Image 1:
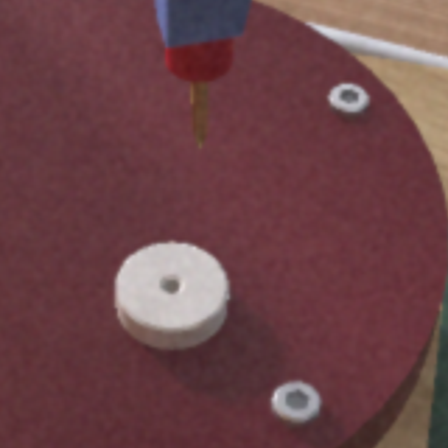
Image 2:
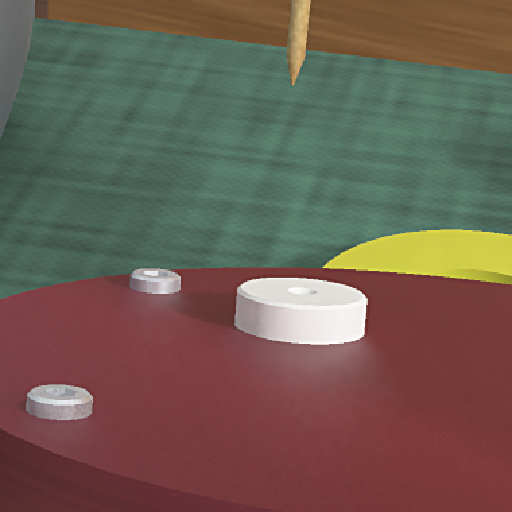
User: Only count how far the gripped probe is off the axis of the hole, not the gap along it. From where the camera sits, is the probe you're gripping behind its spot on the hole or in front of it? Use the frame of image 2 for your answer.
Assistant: In front

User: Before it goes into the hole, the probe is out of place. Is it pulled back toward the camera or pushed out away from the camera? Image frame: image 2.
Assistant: Pulled back

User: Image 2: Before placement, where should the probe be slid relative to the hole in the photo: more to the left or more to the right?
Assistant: It should be slid more to the right.
